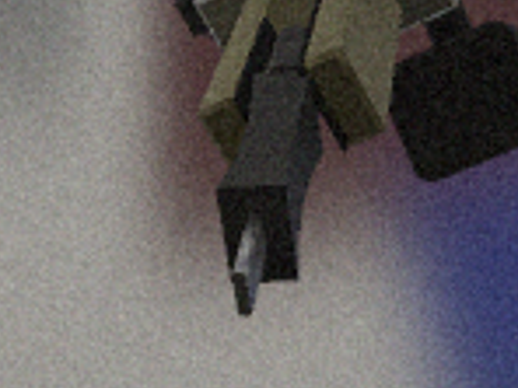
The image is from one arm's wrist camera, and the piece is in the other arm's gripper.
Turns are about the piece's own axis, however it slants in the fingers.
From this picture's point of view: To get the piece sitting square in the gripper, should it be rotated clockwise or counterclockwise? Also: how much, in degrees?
Counterclockwise, 22°
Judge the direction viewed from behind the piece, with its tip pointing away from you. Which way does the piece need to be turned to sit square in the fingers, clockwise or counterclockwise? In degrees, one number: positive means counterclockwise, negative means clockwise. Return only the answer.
-22
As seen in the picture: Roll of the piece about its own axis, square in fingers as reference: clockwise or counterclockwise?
Clockwise
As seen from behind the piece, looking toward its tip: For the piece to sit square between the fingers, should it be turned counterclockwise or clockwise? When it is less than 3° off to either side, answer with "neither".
Clockwise
